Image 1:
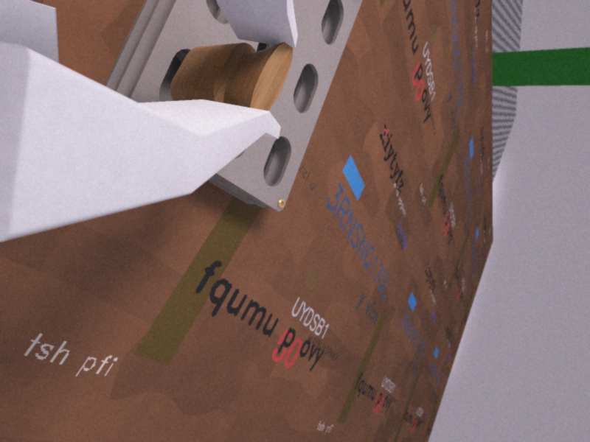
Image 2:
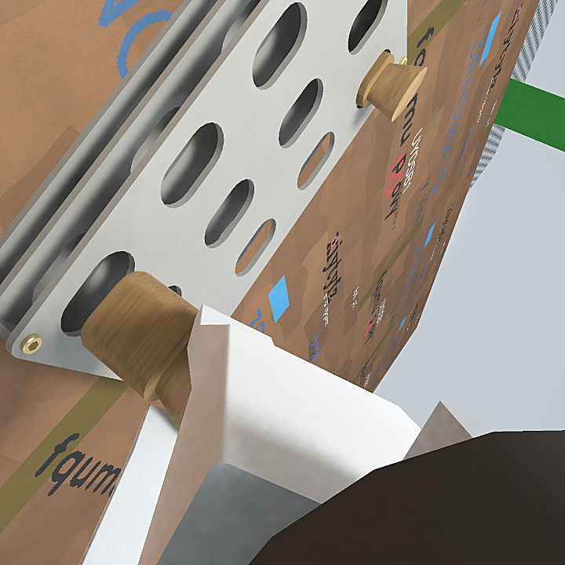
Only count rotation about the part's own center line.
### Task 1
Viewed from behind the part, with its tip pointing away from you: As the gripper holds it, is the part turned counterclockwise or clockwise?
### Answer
clockwise
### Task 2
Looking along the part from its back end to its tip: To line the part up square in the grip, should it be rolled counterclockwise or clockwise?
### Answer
counterclockwise
